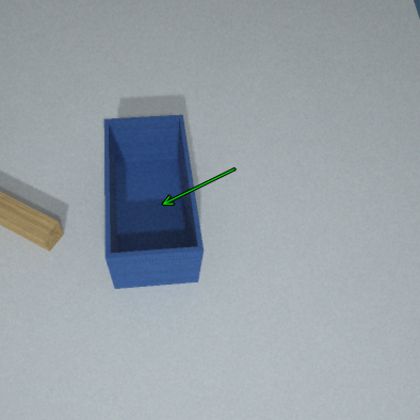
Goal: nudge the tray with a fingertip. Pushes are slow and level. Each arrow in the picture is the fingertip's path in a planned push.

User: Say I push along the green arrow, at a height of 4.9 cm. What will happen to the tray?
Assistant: It slides, and turns clockwise by about 25° (seen from above).
